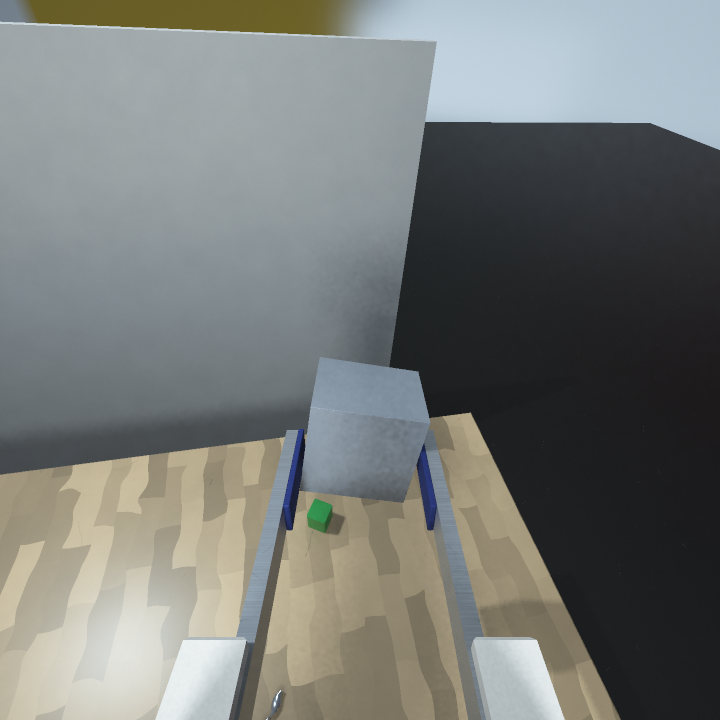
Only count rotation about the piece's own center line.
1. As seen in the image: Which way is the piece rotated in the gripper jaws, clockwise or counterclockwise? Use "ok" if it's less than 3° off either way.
clockwise
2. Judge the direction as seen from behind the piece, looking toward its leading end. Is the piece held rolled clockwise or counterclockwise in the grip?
clockwise
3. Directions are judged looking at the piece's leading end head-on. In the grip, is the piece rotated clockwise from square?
no
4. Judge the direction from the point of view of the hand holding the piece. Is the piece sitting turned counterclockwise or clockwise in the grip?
clockwise
